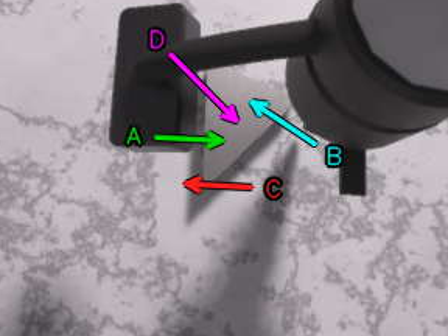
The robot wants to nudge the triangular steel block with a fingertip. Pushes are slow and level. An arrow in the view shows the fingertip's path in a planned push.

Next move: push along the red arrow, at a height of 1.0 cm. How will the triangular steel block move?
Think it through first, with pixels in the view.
The push goes from (250, 187) to (186, 183).
In the view, it goes mostly left.
The center of mass is at (234, 118).
The push's line passes below the center of mass.
Pushing left, below the center of mass, turns it clockwise.
Answer: It slides, and turns clockwise by about 20° (seen from above).
